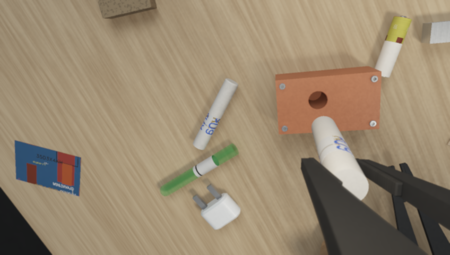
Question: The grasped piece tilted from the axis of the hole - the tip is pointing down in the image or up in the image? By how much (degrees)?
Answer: Down, 1°
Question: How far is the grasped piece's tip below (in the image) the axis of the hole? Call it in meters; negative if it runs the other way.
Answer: -0.0015
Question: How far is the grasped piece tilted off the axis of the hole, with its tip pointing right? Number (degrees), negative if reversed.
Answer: +2
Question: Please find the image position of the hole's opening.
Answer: (318, 100)
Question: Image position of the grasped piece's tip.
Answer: (323, 127)
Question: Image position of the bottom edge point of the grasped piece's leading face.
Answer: (322, 136)
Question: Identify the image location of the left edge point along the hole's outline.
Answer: (308, 100)
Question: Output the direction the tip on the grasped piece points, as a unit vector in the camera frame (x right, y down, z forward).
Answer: [0.19, -0.28, 0.94]
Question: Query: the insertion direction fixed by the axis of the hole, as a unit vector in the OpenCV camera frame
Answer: [0.15, -0.31, 0.94]
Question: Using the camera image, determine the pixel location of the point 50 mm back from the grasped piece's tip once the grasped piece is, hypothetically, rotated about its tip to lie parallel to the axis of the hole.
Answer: (340, 160)
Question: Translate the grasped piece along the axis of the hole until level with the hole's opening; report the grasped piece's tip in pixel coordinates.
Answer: (309, 98)
